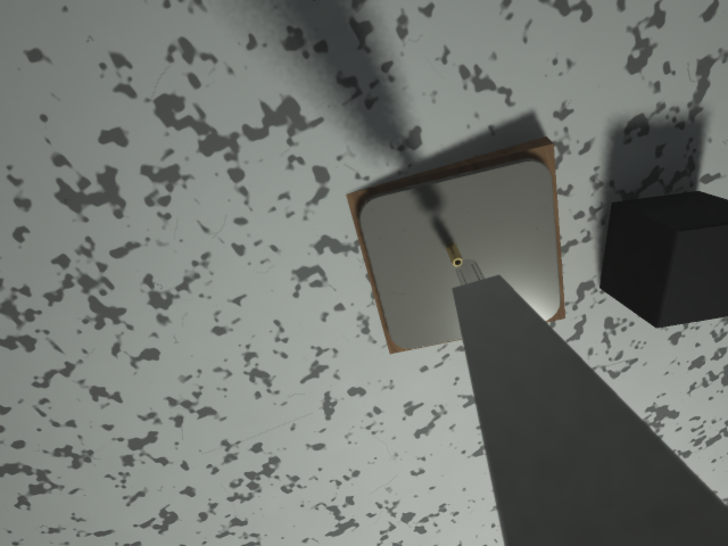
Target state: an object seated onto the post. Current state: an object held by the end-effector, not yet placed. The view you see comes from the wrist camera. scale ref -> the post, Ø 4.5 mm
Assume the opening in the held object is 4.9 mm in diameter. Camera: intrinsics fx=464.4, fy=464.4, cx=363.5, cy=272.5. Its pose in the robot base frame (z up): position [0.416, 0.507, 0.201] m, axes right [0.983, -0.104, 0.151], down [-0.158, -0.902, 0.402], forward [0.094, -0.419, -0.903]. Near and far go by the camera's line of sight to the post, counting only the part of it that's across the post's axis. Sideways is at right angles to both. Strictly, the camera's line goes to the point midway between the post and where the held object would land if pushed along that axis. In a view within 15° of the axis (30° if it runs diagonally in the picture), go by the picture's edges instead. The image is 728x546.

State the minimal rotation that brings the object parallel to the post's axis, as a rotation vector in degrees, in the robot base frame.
[0, 0, 0]
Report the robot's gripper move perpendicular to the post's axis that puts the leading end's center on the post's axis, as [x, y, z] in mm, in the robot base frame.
[-2.0, -0.4, -0.3]
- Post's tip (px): (457, 262)
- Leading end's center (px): (467, 269)
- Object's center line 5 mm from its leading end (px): (470, 275)
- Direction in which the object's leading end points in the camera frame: [0.00, -0.44, 0.90]
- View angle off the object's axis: 28°
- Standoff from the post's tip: 7 mm
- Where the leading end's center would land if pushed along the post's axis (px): (463, 261)
